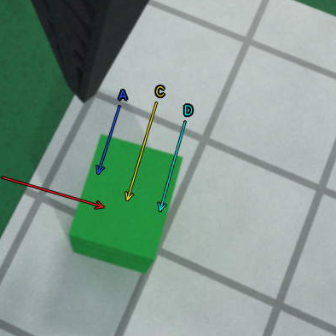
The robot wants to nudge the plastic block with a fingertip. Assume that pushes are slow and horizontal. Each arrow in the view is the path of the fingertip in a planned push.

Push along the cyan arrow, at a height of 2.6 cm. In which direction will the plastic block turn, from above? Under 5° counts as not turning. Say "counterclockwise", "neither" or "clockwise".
clockwise
